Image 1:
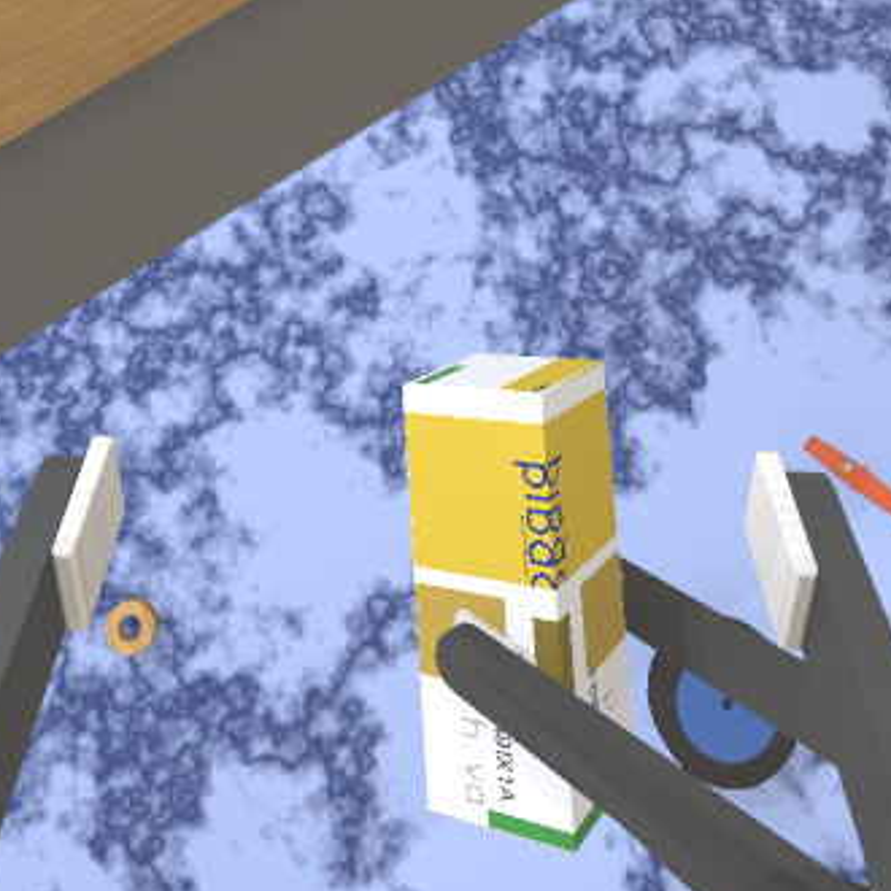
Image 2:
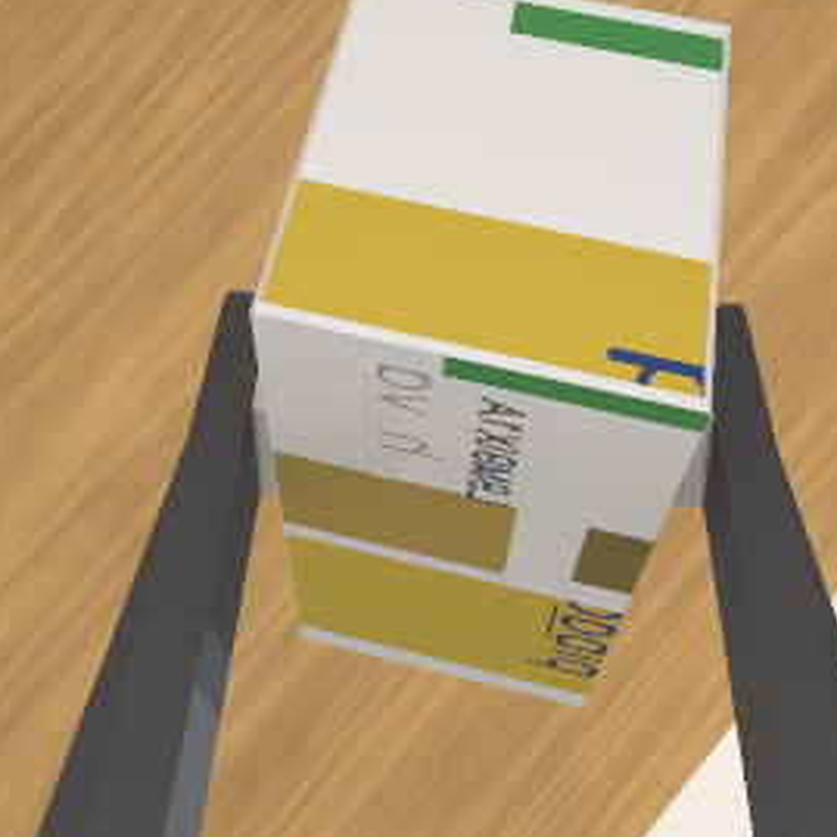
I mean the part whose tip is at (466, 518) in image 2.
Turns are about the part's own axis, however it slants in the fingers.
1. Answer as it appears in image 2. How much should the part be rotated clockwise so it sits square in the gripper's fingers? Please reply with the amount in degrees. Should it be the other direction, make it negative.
-10

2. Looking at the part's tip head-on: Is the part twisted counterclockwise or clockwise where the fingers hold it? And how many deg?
counterclockwise, 10°

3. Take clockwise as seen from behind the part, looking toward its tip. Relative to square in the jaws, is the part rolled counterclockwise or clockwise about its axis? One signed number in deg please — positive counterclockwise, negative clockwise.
-10

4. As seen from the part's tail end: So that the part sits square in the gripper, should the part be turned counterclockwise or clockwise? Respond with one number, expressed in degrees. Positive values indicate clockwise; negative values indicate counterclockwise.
-10
